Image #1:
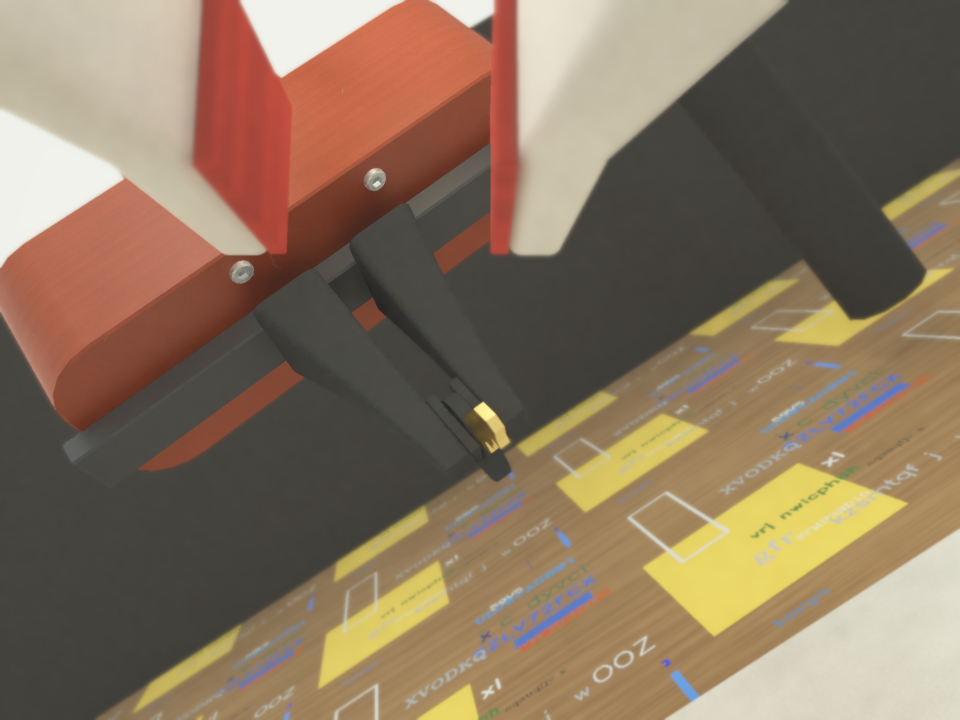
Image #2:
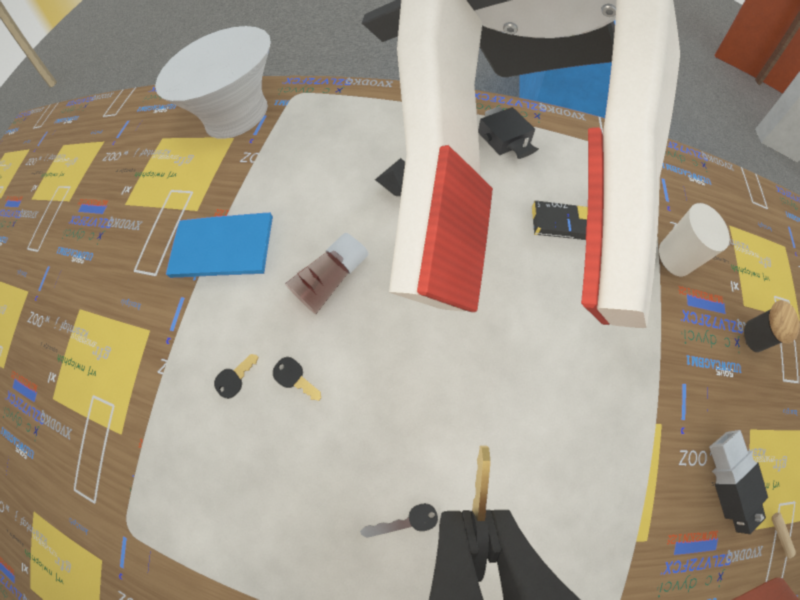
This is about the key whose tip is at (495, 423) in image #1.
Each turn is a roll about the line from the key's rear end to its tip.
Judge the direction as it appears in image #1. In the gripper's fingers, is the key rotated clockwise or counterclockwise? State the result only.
clockwise
